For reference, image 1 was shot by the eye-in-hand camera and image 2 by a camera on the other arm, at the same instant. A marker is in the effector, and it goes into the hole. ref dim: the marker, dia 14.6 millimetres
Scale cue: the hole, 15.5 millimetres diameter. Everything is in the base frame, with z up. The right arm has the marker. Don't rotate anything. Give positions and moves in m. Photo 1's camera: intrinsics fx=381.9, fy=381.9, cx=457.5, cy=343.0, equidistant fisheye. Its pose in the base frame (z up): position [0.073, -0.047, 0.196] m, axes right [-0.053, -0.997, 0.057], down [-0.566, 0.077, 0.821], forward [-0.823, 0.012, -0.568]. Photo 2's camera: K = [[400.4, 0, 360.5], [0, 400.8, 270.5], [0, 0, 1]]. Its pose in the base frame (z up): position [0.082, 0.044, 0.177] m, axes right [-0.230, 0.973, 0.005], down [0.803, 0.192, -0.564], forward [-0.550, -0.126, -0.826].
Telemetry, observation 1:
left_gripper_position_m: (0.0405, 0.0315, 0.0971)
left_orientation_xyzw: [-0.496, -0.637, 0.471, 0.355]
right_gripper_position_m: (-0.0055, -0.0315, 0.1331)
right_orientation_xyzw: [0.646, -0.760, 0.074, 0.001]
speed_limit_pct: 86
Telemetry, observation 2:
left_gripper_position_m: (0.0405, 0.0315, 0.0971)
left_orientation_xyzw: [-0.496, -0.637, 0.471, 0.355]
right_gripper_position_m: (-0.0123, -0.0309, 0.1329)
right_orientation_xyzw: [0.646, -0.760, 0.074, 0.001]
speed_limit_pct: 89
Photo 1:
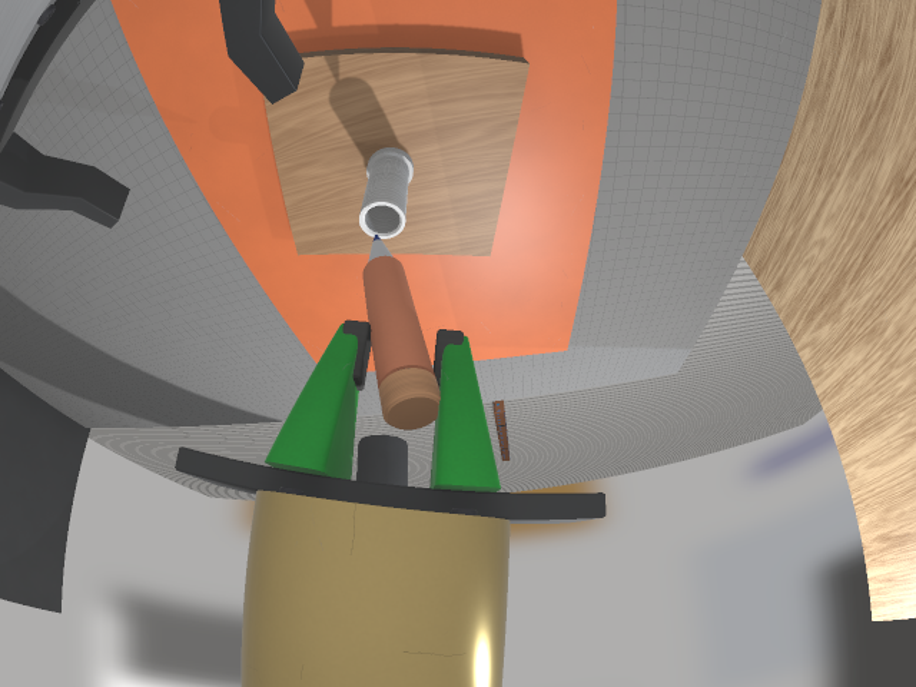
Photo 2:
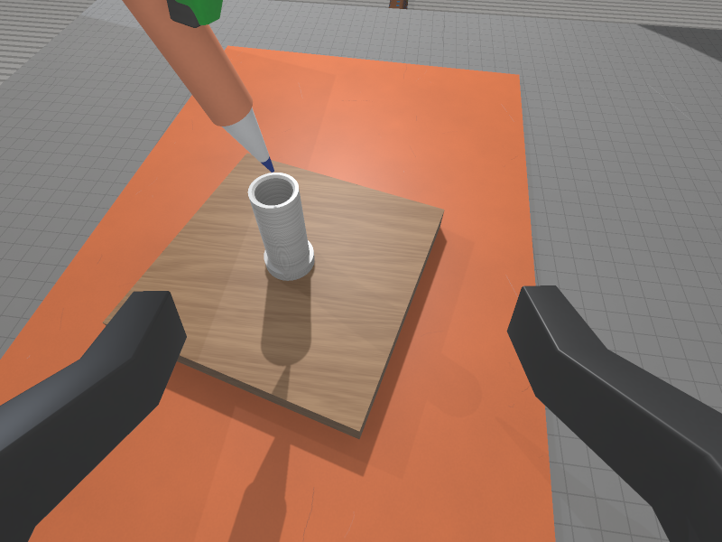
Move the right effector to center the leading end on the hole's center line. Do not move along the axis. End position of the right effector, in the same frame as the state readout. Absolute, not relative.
(-0.0124, -0.0325, 0.1329)

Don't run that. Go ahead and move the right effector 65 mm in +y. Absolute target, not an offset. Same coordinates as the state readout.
(-0.0123, 0.0341, 0.1329)
